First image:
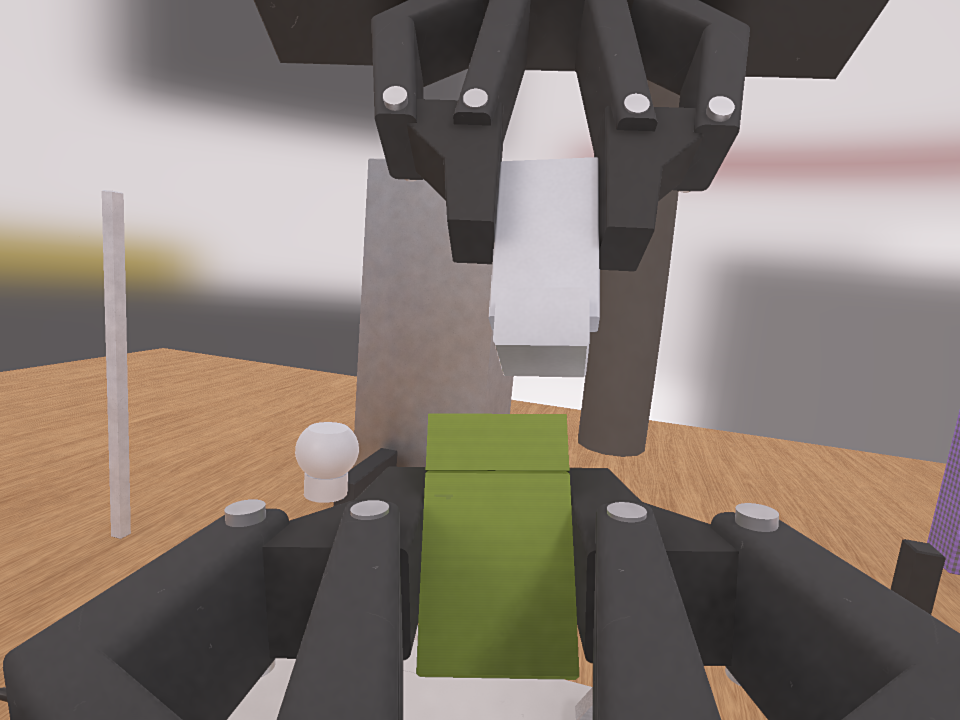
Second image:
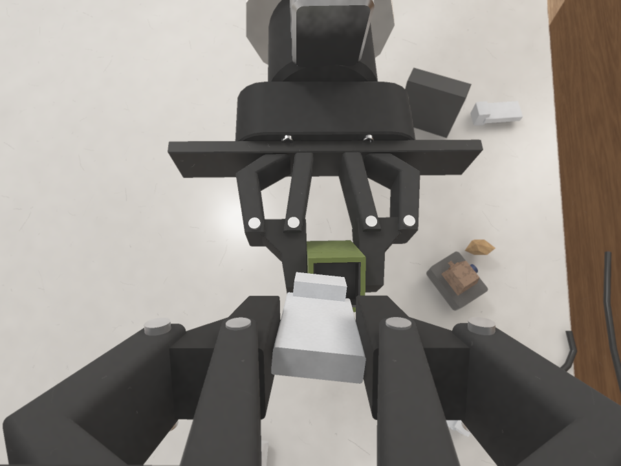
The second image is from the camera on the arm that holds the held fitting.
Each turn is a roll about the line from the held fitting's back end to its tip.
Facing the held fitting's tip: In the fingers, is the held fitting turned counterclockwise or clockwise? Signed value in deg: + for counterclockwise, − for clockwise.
+6
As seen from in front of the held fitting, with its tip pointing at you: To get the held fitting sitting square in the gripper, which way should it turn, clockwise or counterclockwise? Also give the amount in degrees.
clockwise, 6°
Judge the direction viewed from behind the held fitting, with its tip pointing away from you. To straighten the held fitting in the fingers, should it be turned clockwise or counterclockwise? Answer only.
counterclockwise
